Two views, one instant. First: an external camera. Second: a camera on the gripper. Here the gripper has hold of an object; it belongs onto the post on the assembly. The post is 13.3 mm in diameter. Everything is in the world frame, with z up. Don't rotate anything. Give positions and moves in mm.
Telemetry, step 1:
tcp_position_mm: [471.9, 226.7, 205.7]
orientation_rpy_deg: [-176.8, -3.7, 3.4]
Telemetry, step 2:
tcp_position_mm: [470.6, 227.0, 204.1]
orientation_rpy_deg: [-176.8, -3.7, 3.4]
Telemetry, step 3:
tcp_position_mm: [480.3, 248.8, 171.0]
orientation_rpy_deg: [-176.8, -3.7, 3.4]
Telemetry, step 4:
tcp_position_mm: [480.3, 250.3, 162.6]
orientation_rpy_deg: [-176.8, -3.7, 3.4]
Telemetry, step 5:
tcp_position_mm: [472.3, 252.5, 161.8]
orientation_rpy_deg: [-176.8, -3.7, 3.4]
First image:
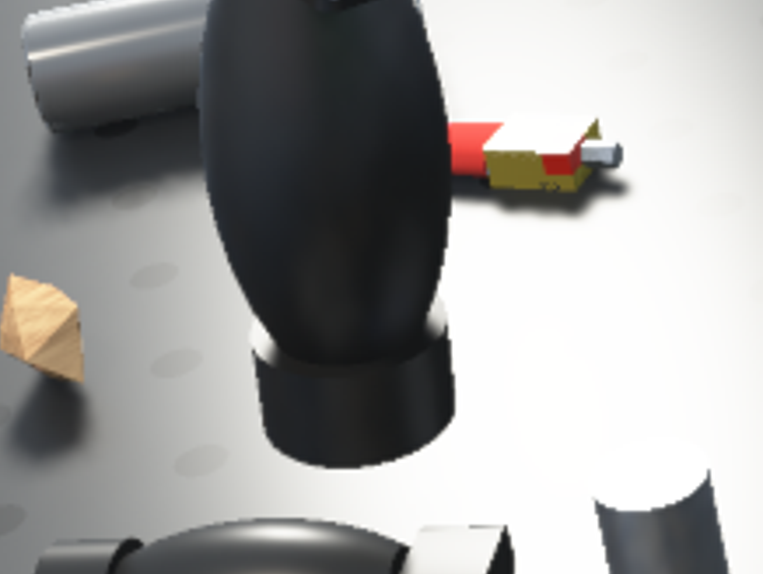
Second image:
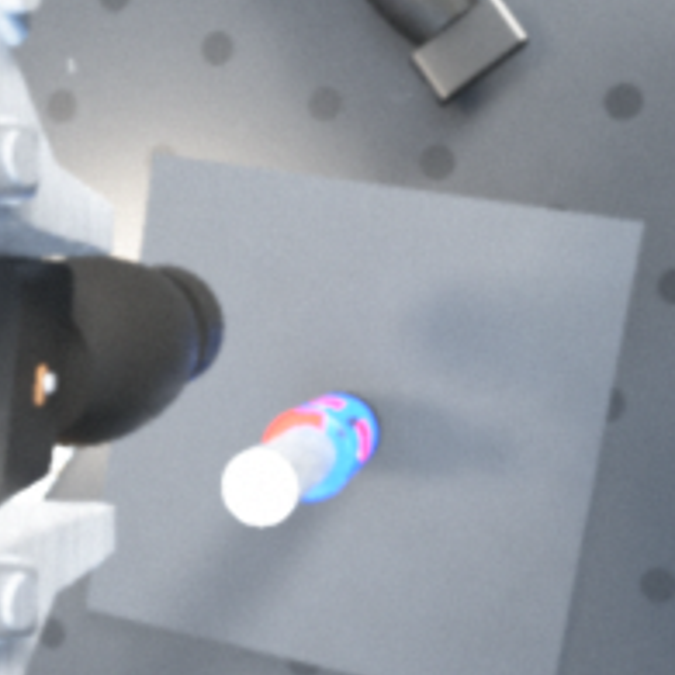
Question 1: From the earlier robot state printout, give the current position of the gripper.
[472.3, 252.5, 161.8]
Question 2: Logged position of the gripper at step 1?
[471.9, 226.7, 205.7]
